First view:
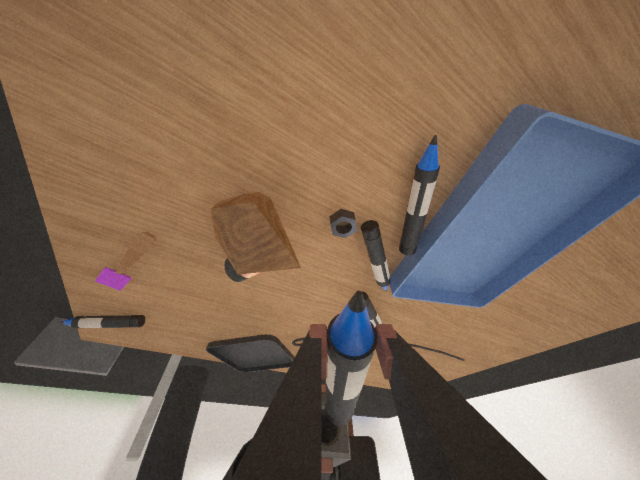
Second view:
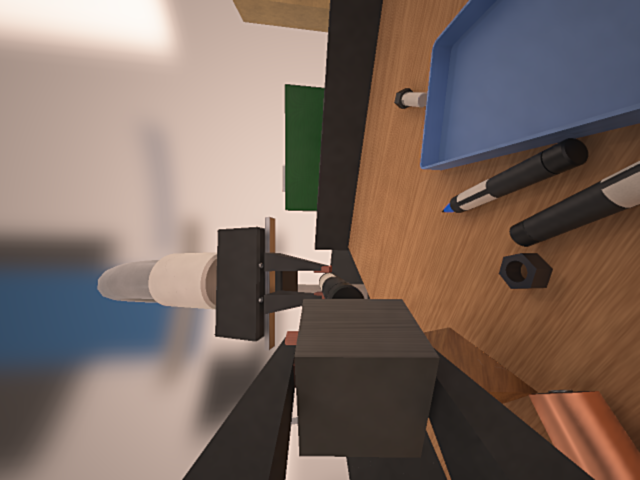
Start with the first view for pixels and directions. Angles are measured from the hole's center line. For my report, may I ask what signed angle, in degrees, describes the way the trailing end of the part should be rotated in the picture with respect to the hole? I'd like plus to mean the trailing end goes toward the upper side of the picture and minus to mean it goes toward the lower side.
+4.2°

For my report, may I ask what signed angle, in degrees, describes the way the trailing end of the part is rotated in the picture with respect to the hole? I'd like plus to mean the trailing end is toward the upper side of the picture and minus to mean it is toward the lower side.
-4.2°

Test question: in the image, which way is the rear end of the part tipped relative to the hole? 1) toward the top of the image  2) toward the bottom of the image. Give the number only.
2

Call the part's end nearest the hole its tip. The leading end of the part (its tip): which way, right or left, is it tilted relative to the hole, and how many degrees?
Right, 21.5°

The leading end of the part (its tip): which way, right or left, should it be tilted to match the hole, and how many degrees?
Left, 21.5°

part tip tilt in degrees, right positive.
21.5

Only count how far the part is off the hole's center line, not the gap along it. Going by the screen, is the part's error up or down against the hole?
The error is up on the screen.

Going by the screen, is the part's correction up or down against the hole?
The correction is down on the screen.

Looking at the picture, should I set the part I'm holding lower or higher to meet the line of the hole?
lower
